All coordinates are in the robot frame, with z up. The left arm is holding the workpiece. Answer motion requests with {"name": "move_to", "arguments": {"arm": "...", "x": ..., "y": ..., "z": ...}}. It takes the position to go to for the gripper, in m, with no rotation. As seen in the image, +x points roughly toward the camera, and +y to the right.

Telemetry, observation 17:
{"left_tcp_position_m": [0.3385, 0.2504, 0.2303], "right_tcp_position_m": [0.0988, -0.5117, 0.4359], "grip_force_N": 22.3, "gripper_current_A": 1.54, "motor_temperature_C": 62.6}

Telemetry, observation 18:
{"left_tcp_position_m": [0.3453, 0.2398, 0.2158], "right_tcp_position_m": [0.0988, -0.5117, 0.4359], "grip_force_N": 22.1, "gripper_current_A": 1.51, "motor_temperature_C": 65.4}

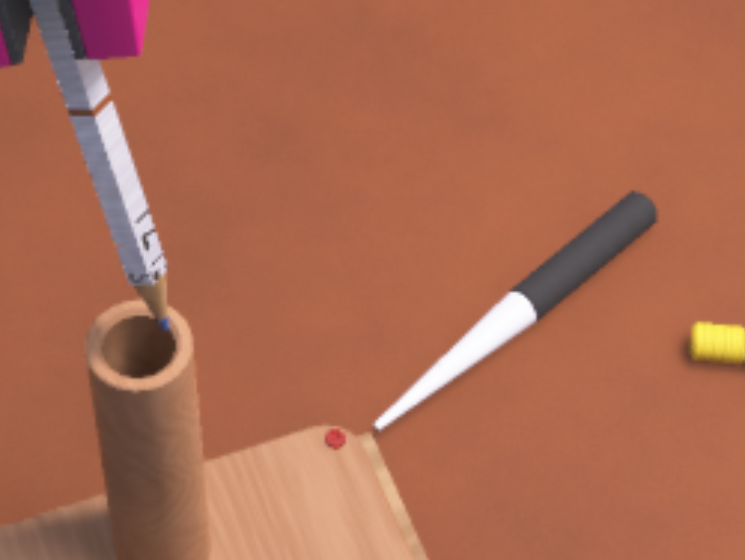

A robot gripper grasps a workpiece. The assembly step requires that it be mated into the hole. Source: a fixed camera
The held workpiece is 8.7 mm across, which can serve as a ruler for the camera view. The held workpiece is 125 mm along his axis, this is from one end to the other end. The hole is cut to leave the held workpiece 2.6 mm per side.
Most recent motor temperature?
65.4 C
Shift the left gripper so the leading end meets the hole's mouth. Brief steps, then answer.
Now at [0.3453, 0.2398, 0.2158]
Move by [0.0008, -0.0055, -0.0018]
x: 0.3453 + 0.0008 = 0.3461
y: 0.2398 - 0.0055 = 0.2343
z: 0.2158 - 0.0018 = 0.2140
=> {"name": "move_to", "arguments": {"arm": "left", "x": 0.3461, "y": 0.2343, "z": 0.2140}}
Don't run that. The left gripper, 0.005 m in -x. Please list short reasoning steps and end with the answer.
Now at [0.3453, 0.2398, 0.2158]
Move by [-0.0050, 0.0000, 0.0000]
x: 0.3453 - 0.0050 = 0.3403
y: 0.2398 + 0.0000 = 0.2398
z: 0.2158 + 0.0000 = 0.2158
=> {"name": "move_to", "arguments": {"arm": "left", "x": 0.3403, "y": 0.2398, "z": 0.2158}}
